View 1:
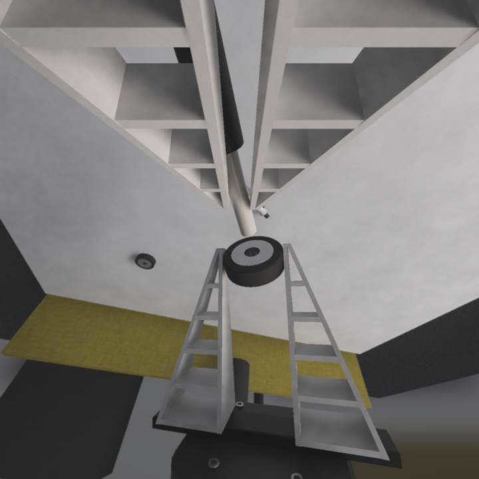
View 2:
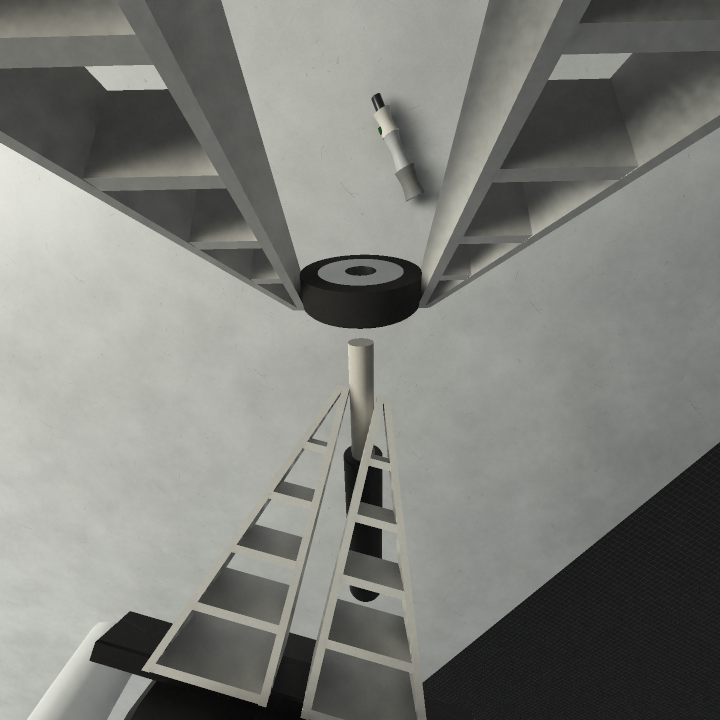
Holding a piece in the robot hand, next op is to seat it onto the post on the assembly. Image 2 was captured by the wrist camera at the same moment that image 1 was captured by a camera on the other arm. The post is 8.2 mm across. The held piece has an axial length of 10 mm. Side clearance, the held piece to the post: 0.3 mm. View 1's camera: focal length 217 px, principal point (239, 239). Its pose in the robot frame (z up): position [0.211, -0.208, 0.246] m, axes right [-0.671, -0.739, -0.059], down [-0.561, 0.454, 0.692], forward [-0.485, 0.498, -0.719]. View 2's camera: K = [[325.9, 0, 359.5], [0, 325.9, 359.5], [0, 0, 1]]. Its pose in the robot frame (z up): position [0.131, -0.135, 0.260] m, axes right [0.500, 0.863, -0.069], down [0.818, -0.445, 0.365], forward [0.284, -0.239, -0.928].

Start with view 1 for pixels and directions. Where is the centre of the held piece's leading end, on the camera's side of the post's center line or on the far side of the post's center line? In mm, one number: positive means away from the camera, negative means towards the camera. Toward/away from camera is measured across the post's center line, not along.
-2.3

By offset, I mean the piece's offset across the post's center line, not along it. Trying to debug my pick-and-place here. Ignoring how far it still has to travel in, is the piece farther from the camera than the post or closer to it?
Closer
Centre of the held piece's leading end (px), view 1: (252, 251)
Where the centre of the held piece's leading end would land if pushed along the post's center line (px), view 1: (247, 234)
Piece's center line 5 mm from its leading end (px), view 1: (253, 259)

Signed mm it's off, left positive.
1.1 mm

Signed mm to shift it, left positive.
-1.1 mm
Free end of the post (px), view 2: (360, 342)
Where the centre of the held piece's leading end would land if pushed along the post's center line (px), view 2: (362, 344)
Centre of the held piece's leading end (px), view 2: (361, 303)
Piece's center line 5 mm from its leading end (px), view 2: (360, 287)
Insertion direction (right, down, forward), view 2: [0.02, 0.93, 0.38]
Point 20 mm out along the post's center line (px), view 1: (255, 257)
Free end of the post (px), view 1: (248, 231)
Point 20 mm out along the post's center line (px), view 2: (359, 277)

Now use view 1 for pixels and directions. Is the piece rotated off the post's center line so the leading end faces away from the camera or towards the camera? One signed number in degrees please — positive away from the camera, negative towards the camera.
+10.1

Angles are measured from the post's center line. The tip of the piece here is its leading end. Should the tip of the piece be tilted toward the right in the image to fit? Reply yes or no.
no

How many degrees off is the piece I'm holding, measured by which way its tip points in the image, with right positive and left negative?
2.9°

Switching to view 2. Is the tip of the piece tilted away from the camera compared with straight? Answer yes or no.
yes

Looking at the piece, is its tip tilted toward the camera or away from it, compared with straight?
away
